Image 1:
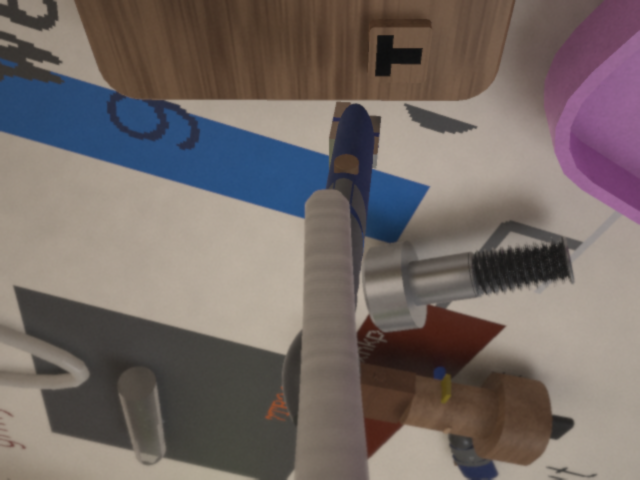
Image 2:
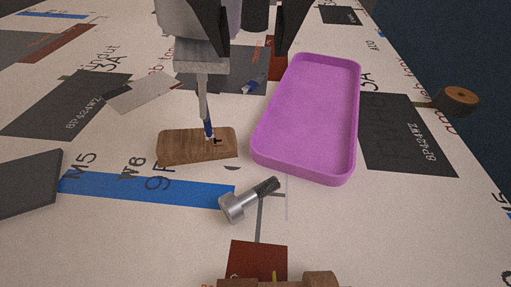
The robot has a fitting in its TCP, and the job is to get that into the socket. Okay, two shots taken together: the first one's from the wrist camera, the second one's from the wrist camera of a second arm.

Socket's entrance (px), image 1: (398, 56)
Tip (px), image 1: (358, 121)
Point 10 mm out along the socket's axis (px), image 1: (402, 89)
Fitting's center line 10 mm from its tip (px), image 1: (353, 159)
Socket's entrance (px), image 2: (217, 140)
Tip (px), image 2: (210, 137)
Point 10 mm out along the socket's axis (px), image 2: (217, 133)
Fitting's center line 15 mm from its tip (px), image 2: (207, 124)
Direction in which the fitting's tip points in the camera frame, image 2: [-0.01, 0.69, 0.72]
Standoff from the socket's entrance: 10.8 mm
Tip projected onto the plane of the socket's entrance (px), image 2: (210, 145)
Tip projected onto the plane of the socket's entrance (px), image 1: (358, 84)
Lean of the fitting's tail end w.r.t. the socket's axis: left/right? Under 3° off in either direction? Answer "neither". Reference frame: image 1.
Left
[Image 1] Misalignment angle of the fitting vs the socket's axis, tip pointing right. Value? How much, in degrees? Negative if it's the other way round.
5.1
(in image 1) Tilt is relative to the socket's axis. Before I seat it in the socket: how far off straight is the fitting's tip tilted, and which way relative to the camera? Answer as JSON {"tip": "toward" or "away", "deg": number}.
{"tip": "away", "deg": 2.4}
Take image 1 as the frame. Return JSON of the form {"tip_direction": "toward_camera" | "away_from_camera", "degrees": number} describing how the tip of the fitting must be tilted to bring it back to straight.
{"tip_direction": "toward_camera", "degrees": 2.4}
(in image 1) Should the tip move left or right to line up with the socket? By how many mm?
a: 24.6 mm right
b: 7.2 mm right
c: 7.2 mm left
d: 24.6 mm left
b
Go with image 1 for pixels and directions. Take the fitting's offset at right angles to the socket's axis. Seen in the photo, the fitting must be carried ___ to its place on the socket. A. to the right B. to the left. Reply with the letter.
A
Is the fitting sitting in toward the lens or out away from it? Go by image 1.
out
